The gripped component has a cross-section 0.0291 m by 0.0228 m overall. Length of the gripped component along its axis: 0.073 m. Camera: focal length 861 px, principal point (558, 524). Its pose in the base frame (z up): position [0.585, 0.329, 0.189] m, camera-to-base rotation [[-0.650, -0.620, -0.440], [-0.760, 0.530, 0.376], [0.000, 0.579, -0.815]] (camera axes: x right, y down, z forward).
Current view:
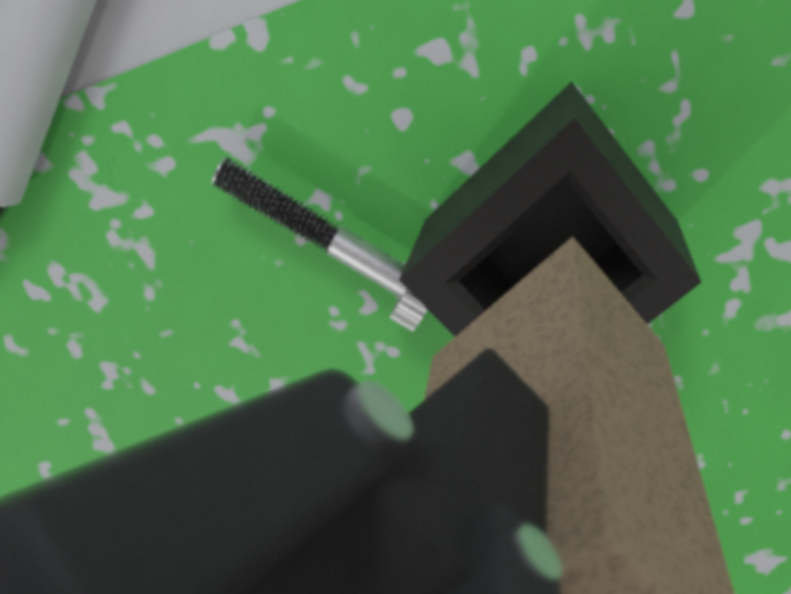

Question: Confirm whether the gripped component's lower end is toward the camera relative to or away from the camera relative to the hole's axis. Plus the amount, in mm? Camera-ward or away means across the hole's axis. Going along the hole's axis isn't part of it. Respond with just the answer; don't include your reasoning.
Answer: Toward, 6.0 mm
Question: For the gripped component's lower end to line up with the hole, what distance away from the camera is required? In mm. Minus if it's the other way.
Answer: 6.0
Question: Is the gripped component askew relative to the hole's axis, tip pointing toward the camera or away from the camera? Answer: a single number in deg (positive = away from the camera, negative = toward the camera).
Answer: -1.5
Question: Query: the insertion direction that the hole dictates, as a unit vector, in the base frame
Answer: [0.00, 0.00, -1.00]
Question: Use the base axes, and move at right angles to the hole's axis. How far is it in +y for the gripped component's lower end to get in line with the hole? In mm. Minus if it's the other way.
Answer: 3.9
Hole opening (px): (550, 281)
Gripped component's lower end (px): (548, 349)
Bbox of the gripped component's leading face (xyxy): [432, 235, 664, 446]
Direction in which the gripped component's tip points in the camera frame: [-0.02, -0.60, 0.80]
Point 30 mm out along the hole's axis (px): (549, 339)
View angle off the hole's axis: 19.7 degrees
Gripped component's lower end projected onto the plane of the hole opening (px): (550, 252)
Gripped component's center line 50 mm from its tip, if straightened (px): (544, 534)
